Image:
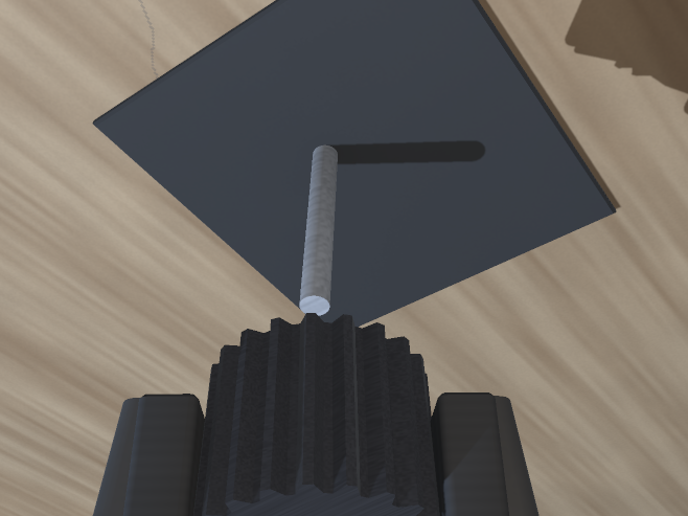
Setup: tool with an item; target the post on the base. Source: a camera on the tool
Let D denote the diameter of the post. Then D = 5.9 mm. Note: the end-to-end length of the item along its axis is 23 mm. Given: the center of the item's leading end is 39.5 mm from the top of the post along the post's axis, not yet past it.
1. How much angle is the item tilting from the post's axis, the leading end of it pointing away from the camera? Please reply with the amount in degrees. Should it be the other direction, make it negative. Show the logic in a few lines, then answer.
Leading end at (319, 381)
10 mm back along its center line: (318, 448)
If it were straight, that would be at (315, 447)
The difference has a component of 1.1 px away from the camera
At about 4.35 px/mm, that's 1.1 / 4.35 = 0.3 mm
Its rear end leans asin(0.3 / 10) = 2° that way, so its leading end points towards the camera
Answer: -2

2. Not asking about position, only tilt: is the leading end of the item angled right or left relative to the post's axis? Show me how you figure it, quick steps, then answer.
Leading end at (319, 381)
10 mm back along its center line: (318, 448)
If it were straight, that would be at (315, 447)
The difference has a component of 3.5 px right
At about 7.94 px/mm, that's 3.5 / 7.94 = 0.4 mm
Its rear end leans asin(0.4 / 10) = 2° that way, so its leading end points left
Answer: left

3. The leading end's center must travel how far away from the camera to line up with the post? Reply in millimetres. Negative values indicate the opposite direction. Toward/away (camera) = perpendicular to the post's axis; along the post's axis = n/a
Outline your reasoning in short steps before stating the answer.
Leading end at (319, 381), post at (314, 306)
Gap along the axis ≈ 39.5 mm
Pushed straight on, it lands at (330, 189)
Its miss has a component of 116.5 px towards the camera
Scale that way ≈ 3.86 px/mm
Offset = 116.5 / 3.86 = 30.2 mm
Answer: 30.2
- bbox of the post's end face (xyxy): [299, 295, 329, 315]
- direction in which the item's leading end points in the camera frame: [-0.03, -0.68, 0.73]
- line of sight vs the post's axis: 49 degrees
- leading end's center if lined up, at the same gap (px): (301, 494)
